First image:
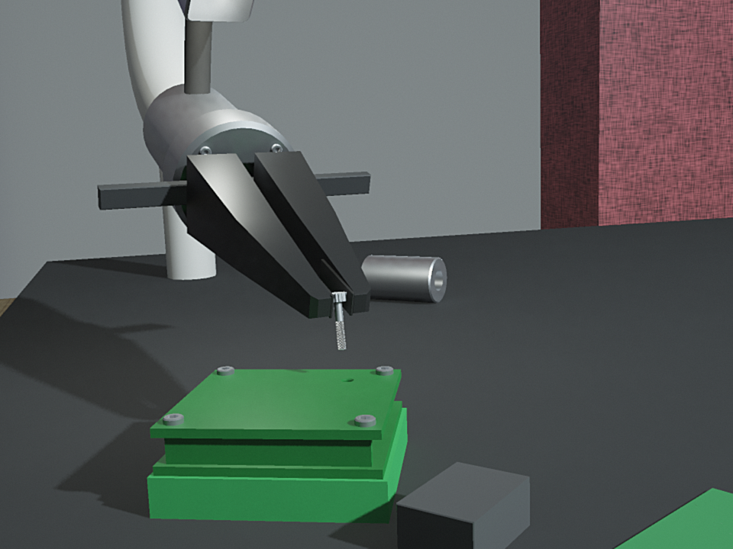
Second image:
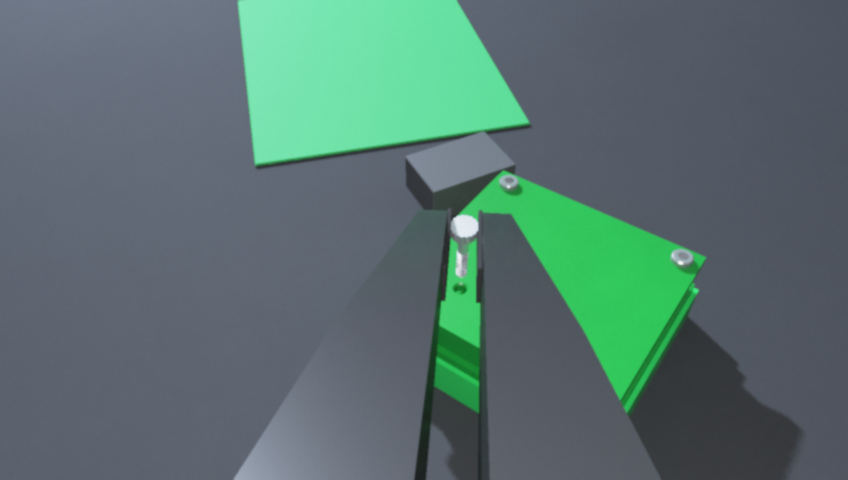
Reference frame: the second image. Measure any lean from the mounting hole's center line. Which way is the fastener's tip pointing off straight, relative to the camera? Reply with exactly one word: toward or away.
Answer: away
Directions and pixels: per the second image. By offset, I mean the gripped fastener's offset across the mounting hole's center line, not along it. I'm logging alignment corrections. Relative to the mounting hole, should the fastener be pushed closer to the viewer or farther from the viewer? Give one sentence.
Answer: It should be pushed farther from the viewer.
